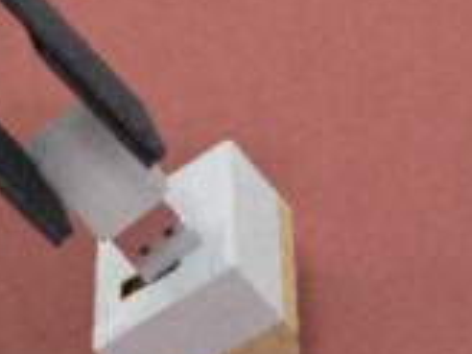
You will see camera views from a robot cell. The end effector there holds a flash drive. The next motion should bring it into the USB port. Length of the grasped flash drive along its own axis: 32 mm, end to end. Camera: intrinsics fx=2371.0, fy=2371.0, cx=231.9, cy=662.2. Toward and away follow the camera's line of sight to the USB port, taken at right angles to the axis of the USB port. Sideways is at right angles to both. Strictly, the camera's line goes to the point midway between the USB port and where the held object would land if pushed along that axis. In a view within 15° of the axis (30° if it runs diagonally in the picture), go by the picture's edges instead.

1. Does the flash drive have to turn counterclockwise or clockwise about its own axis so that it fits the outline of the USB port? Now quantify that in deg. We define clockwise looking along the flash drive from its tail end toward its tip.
14 degrees clockwise
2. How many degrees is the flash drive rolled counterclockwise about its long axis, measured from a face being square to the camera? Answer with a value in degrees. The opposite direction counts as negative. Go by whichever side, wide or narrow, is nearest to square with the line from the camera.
-8
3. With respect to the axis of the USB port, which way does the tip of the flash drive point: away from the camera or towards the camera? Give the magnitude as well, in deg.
2 degrees away
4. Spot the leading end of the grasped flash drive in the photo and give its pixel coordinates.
[172, 257]
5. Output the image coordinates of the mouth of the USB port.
[149, 274]
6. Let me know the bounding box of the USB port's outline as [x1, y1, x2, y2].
[120, 248, 178, 301]
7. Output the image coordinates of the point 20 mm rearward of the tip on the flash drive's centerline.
[105, 178]
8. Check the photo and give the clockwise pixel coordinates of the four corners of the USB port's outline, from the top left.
[121, 283], [178, 248], [178, 266], [120, 301]
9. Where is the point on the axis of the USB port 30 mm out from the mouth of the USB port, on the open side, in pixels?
[39, 158]
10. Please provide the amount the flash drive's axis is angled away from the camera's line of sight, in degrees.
60
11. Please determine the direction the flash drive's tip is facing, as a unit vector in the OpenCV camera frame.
[0.55, 0.56, 0.62]
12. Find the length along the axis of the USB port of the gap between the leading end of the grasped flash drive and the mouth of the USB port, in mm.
0
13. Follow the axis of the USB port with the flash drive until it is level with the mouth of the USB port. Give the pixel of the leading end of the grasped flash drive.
[174, 259]
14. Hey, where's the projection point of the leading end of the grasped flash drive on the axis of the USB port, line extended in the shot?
[147, 273]
